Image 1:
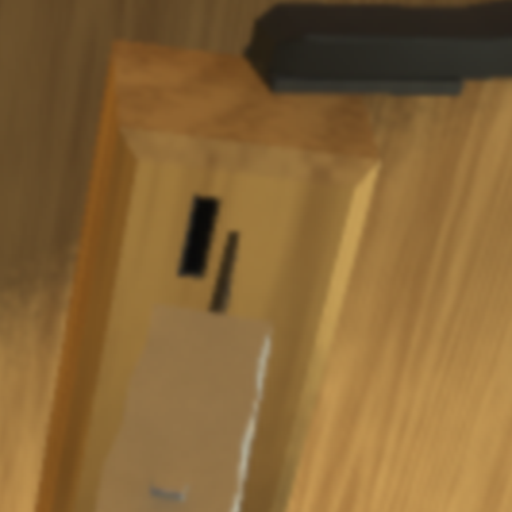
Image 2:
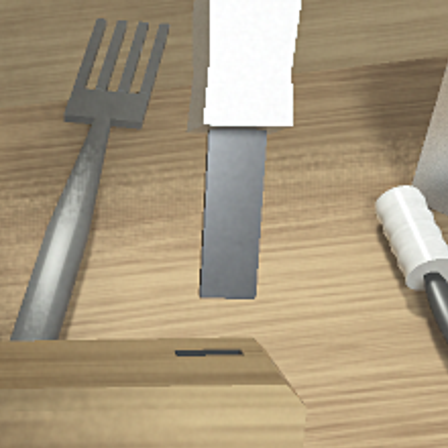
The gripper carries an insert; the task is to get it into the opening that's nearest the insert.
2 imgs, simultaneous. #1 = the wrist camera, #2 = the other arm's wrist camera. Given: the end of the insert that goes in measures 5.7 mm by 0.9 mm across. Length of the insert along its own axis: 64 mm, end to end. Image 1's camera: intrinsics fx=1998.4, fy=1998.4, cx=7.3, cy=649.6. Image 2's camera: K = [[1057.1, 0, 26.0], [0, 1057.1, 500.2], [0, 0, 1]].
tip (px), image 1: (229, 264)
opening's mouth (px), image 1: (198, 237)
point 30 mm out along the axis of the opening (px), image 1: (225, 458)
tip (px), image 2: (227, 298)
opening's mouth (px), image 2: (208, 352)
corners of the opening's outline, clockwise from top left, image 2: (176, 350), (238, 349), (241, 354), (179, 355)
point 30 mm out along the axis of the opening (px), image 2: (226, 40)
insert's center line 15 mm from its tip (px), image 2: (236, 142)
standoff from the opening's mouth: 6.1 mm
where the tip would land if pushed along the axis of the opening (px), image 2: (223, 357)
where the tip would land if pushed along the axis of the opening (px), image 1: (223, 225)
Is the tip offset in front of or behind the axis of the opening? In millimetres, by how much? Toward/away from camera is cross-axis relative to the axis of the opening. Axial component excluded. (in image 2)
in front, 1.4 mm
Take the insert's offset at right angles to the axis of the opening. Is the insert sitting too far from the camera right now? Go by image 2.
No
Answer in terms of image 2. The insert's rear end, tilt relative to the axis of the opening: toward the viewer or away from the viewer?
away
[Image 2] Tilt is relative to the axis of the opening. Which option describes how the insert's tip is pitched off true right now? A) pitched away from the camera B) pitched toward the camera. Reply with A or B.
B
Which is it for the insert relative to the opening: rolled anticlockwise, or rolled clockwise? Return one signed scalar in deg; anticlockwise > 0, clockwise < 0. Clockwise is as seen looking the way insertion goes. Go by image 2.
3.1
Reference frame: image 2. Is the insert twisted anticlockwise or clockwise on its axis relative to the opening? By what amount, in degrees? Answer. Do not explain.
anticlockwise, 3.1°
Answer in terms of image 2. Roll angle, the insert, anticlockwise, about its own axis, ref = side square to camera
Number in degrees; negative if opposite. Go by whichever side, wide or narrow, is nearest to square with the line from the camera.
13.6
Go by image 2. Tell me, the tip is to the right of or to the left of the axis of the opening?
right
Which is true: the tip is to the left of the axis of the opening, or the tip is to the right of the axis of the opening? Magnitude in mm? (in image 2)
right, 1.5 mm
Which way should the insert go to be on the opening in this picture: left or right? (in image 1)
left
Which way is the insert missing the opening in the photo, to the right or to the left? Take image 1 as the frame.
It's missing it to the right.
